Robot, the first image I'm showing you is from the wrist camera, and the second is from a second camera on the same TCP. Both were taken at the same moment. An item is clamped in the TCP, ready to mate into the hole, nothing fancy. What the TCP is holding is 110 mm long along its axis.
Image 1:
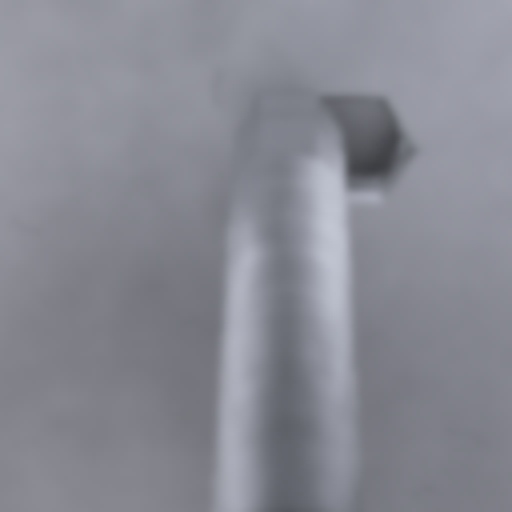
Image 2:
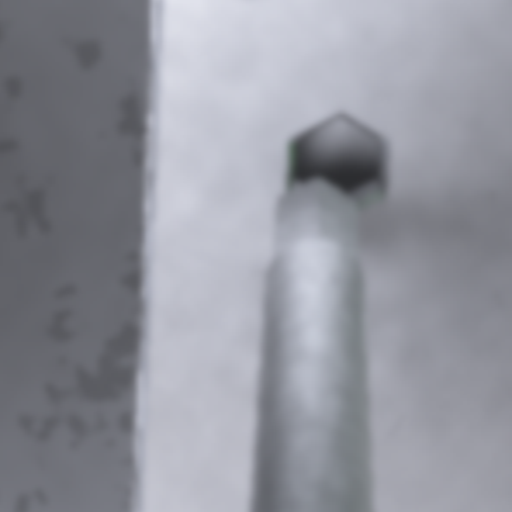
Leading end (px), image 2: (315, 219)
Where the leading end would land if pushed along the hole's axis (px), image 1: (288, 128)

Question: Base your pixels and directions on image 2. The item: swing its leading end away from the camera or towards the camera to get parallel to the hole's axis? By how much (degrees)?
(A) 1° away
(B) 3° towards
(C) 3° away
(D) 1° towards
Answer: B

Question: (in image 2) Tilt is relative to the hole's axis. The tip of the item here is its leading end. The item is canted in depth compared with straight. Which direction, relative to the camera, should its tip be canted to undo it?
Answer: Toward the camera
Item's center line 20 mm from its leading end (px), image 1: (288, 296)
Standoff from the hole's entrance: 0.0004 m
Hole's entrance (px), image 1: (349, 149)
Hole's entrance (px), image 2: (338, 168)
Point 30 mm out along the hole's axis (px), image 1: (352, 481)
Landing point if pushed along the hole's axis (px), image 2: (314, 216)

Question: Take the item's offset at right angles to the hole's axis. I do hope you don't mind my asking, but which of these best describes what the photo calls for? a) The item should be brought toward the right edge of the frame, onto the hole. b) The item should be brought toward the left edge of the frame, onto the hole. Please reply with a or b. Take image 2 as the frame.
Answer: a

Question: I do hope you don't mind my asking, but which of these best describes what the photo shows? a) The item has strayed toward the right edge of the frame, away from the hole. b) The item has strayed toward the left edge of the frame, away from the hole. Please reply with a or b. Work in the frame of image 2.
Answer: b

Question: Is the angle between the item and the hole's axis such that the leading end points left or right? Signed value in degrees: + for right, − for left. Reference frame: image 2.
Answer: 5

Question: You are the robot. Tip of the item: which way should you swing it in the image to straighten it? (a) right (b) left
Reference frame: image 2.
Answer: b
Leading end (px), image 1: (288, 131)

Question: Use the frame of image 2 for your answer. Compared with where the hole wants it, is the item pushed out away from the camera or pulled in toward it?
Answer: Pushed out
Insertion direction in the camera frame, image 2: [-0.09, -0.25, 0.96]
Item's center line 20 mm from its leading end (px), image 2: (313, 363)
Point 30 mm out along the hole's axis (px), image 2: (398, 402)

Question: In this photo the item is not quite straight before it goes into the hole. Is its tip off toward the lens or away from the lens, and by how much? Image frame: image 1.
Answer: Away from the lens, 6°

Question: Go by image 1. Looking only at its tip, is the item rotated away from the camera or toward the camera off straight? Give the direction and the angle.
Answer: Away from the camera, 6°

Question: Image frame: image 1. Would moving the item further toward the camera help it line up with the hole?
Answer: No

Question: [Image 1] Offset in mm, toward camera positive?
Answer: 1.3 mm
